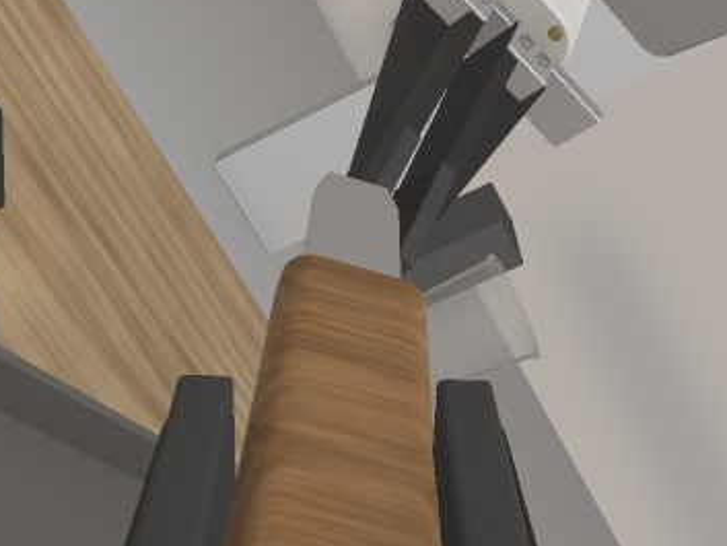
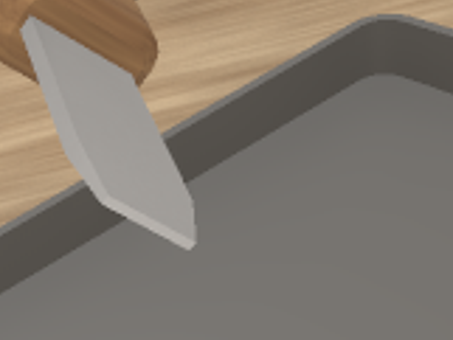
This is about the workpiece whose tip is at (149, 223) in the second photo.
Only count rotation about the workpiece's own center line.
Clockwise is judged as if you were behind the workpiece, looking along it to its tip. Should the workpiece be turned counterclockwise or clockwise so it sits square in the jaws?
counterclockwise
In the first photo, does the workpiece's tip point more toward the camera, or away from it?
away
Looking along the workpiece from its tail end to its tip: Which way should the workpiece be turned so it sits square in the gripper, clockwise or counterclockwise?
counterclockwise
